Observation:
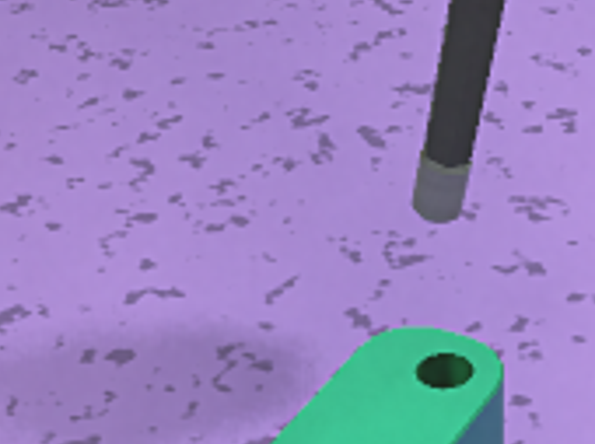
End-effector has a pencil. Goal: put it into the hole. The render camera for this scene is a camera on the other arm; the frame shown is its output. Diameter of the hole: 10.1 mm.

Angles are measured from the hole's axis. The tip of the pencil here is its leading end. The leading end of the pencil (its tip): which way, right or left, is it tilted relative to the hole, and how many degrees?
Left, 12.0°
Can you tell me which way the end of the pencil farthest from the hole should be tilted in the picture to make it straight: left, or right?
Left
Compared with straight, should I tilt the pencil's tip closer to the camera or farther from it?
Closer to the camera.
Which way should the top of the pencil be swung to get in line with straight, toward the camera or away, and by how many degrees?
Away from the camera, 4.9°
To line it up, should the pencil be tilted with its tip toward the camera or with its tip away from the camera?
Tilt it 4.9° with its tip toward the camera.
